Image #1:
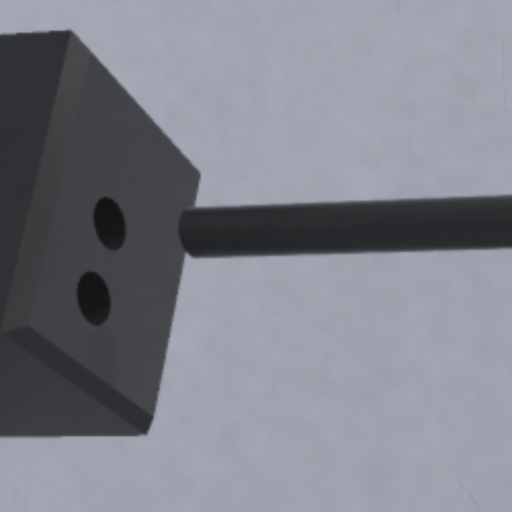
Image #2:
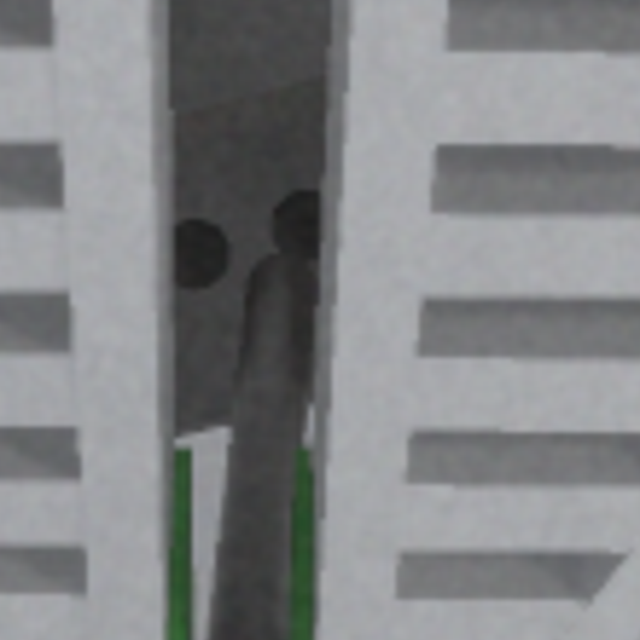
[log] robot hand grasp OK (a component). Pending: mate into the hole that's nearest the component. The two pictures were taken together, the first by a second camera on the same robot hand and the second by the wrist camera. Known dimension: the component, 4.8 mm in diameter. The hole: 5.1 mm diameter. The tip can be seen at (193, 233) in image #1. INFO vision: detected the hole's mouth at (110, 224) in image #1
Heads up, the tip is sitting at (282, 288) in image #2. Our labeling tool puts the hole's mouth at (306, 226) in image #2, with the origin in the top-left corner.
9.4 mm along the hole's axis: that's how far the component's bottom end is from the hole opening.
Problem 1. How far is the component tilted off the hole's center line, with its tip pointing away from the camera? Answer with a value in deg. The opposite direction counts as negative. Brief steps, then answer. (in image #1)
Tip at (193, 233)
20 mm back along its center line: (386, 226)
If it were straight, that would be at (391, 225)
The difference has a component of 5.0 px towards the camera
At about 4.25 px/mm, that's 5.0 / 4.25 = 1.2 mm
Its back end leans asin(1.2 / 20) = 3° that way, so its tip points away from the camera
So: 3
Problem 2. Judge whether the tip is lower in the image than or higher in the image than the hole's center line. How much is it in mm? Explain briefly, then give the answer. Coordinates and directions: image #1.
Tip at (193, 233), hole at (110, 224)
Gap along the axis ≈ 9.4 mm
Pushed straight in, it lands at (103, 236)
Its miss has a component of 12.3 px down in the image
Scale that way ≈ 10.73 px/mm
Offset = 12.3 / 10.73 = 1.1 mm
So: Lower, 1.1 mm
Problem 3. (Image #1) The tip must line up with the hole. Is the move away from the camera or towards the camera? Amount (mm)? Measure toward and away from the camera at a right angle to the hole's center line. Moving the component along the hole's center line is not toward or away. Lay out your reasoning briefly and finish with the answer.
Image #1: tip at (193, 233), hole at (110, 224)
Image #2: tip at (282, 288), hole at (306, 226)
Let g be the gap along the axis, d the offset away from image #1's camera, and s the offset downward in image #1
s ≈ 1.1 mm
In image #1 it looks 7.2 mm out along the axis: 0.84 g + 0.54 d = 7.2
In image #2 it looks -1.7 mm across the axis (right is positive): 0.7 d - 0.71 s = -1.7
Solving: g = 9.4 mm, d = -1.3 mm
So: Away, 1.3 mm
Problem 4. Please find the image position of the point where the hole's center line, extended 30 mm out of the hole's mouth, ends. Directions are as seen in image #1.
(401, 212)
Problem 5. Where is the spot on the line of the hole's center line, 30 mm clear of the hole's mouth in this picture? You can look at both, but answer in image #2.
(311, 444)
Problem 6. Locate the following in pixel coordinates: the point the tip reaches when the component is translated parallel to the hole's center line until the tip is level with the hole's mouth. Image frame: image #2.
(281, 225)
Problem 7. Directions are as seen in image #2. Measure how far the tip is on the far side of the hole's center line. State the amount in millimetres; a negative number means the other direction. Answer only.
-0.1
